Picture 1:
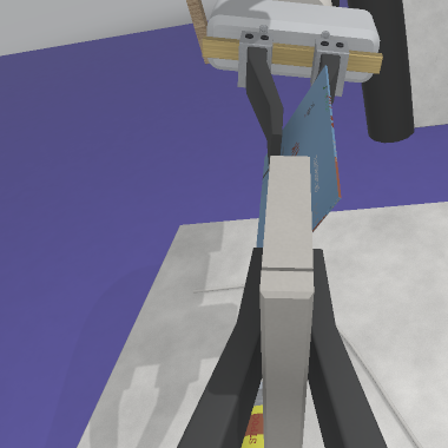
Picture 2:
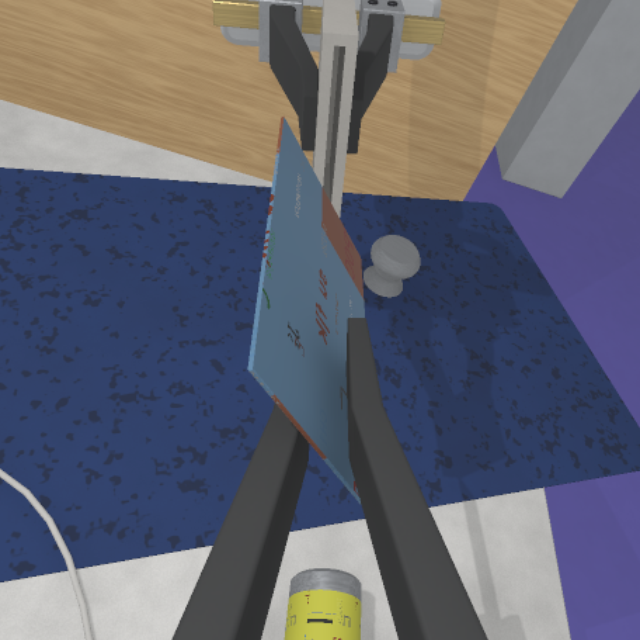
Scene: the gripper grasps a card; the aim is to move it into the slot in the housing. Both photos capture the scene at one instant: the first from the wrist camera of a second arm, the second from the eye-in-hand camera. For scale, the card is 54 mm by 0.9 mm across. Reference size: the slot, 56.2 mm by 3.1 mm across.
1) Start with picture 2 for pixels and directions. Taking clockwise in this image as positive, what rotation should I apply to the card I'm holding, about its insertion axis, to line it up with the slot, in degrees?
+29°
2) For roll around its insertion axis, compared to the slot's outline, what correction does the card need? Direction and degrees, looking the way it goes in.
Clockwise 29°
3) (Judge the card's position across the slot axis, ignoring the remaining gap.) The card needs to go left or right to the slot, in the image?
Right
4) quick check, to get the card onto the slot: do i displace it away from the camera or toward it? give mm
toward the camera, 13 mm
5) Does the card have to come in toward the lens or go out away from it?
in
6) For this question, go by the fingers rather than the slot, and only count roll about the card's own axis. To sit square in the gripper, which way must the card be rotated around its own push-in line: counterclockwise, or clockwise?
It must be rotated clockwise, by 24 degrees.
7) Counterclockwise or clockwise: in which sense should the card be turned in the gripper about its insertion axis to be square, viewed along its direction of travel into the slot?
Clockwise
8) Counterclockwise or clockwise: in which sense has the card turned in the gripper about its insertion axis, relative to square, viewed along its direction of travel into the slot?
Counterclockwise
